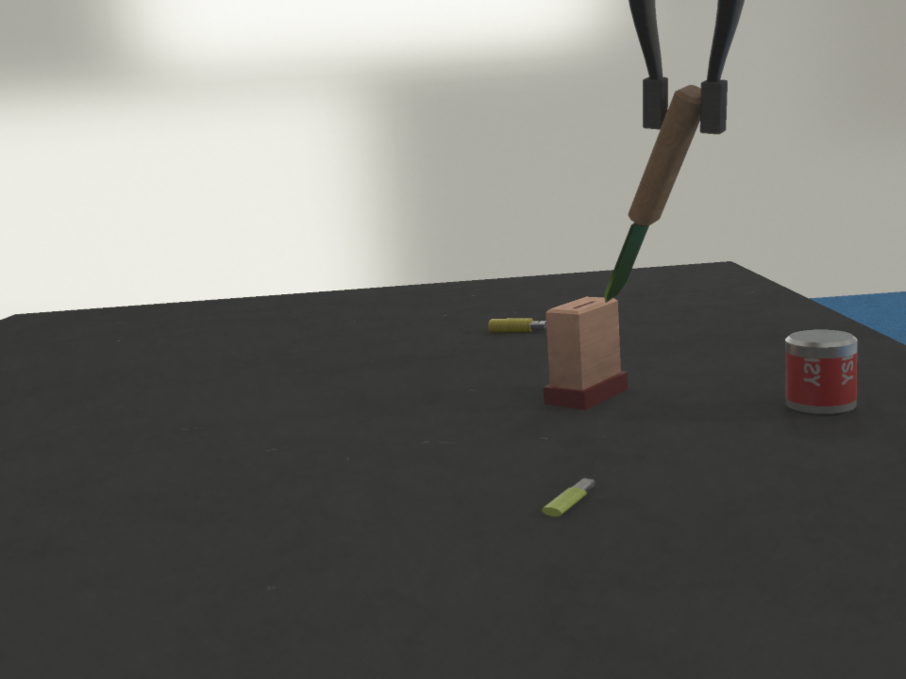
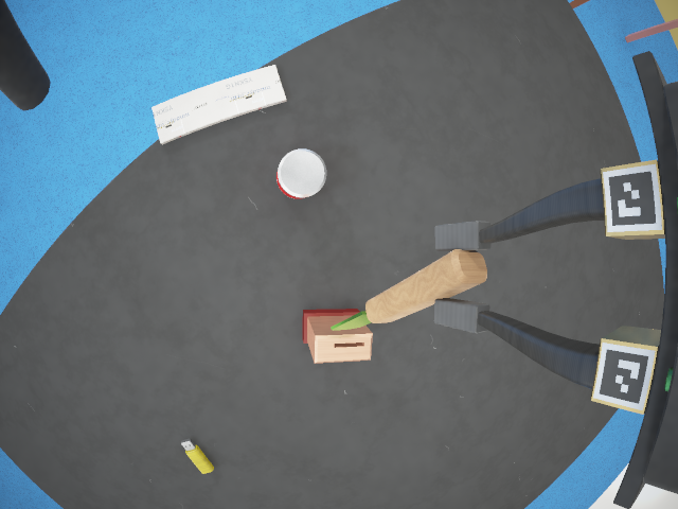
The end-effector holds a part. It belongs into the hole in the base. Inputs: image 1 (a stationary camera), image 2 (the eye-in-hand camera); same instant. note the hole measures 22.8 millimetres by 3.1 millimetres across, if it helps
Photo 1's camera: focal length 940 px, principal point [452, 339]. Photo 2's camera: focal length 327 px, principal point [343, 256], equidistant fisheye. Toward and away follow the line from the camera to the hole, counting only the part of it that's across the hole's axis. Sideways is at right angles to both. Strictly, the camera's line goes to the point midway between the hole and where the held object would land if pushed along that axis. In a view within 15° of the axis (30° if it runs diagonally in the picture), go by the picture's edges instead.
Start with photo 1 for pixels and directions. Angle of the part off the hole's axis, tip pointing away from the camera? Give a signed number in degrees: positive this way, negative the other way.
26
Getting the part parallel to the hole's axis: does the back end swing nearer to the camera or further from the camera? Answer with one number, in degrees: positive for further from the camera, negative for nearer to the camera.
26
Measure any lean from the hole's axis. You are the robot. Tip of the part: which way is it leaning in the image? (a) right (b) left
b
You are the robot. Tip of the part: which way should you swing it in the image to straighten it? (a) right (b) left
a
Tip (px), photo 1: [611, 298]
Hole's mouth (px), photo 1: [584, 304]
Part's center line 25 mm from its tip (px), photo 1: [625, 263]
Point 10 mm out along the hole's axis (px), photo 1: [583, 287]
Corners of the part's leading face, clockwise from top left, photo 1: [604, 302], [616, 293], [617, 294], [606, 302]
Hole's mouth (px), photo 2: [349, 345]
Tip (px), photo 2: [341, 329]
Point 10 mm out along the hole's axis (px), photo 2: [352, 350]
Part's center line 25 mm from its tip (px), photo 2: [356, 322]
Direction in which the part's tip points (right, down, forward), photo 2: [-0.39, 0.37, 0.84]
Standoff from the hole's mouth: 3.2 mm
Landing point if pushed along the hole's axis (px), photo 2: [340, 327]
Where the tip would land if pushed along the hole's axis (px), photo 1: [611, 303]
